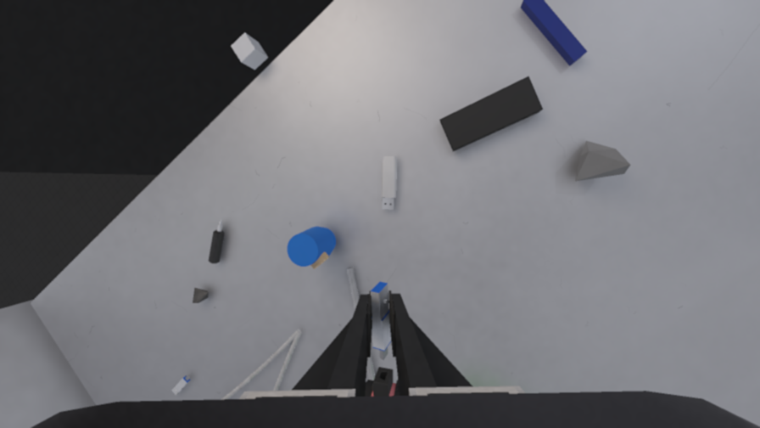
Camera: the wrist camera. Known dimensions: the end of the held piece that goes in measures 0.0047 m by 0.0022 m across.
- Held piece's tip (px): (383,356)
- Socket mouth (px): (383,375)
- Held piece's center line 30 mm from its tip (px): (379,296)
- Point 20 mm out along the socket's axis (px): (382,337)
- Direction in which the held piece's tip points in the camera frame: [0.05, 0.95, 0.30]
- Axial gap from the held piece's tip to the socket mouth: 11.5 mm
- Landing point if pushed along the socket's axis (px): (383,377)
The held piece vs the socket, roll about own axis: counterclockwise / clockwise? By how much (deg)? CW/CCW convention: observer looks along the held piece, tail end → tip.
Unclear from this view: probably between 27.0° clockwise and 3.0° counterclockwise. I'd look again from closer, or from another side.
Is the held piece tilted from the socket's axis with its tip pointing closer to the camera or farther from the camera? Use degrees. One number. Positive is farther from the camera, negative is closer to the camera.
+1.4
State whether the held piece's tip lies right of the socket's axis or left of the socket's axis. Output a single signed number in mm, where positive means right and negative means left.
+0.3
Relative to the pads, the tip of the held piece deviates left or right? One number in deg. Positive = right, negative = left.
+2.2
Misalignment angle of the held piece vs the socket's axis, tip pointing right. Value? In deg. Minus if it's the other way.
+2.1
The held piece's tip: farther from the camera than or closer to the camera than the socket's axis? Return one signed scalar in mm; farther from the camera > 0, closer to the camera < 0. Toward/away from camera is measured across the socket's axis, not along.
-1.6
